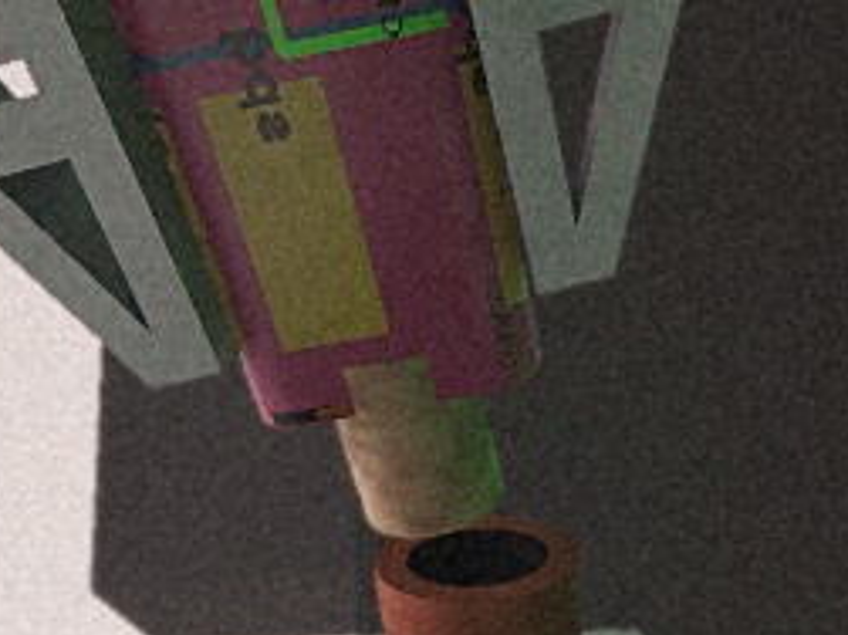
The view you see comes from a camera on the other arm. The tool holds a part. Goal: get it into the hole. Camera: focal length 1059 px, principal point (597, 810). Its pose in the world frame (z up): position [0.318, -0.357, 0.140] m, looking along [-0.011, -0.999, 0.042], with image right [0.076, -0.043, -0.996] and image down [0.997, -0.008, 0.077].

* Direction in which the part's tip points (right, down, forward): [0.15, 0.73, 0.66]
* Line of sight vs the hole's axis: 67°
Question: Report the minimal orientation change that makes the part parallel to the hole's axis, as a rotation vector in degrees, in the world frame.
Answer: [-5, -6, 5]
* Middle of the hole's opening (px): (477, 556)
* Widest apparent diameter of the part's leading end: 132 px
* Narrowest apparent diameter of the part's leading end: 56 px
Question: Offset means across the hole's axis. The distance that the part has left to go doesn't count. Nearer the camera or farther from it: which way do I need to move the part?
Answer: Nearer the camera.
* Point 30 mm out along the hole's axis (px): (429, 37)
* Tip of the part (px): (436, 505)
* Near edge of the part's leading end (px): (439, 534)
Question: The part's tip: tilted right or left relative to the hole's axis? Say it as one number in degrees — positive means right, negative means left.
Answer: 8
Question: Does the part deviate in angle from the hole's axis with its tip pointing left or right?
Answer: Right
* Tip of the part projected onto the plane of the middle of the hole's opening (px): (441, 544)
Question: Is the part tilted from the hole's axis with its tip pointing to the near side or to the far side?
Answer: Far side
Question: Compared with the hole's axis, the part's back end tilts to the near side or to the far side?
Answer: Near side
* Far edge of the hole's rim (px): (473, 528)
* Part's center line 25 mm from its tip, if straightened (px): (388, 80)
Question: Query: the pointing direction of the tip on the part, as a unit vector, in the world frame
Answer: [0.73, -0.68, -0.07]
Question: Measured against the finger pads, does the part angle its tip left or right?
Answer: Left
